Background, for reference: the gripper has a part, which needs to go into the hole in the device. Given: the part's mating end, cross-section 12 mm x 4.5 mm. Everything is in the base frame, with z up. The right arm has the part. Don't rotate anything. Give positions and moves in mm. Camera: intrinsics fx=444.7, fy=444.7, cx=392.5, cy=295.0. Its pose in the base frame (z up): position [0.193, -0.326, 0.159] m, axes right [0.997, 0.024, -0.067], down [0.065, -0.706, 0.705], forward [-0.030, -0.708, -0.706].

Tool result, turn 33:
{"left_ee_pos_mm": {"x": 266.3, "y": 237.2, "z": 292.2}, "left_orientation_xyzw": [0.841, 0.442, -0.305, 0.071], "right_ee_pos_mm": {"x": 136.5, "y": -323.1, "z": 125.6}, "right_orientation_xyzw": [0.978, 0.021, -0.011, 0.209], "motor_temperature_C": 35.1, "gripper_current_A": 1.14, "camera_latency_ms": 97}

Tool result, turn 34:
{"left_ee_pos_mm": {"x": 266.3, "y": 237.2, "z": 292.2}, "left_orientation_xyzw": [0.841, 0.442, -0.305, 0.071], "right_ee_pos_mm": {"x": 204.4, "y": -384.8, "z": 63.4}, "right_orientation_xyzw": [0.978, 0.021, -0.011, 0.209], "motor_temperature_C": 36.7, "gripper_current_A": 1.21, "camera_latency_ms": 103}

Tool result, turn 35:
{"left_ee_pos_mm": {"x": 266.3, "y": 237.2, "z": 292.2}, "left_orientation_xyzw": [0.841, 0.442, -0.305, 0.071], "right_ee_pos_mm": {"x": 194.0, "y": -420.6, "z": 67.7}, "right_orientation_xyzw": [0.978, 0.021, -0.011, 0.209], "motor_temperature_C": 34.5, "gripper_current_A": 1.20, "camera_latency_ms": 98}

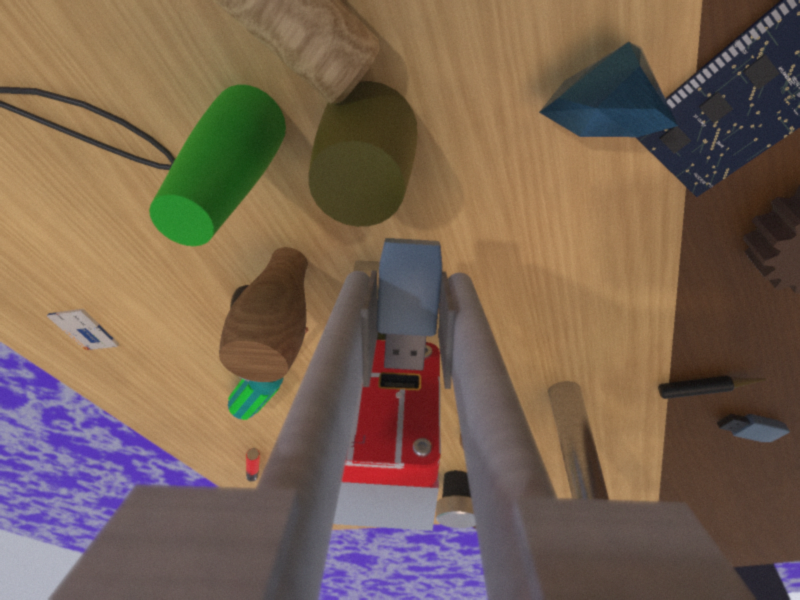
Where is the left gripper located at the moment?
{"x": 266.3, "y": 237.2, "z": 292.2}
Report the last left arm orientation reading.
[0.841, 0.442, -0.305, 0.071]
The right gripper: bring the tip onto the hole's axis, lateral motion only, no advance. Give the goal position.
{"x": 192.7, "y": -420.6, "z": 65.3}
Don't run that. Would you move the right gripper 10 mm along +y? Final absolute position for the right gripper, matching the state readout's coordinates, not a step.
{"x": 194.0, "y": -410.6, "z": 67.7}
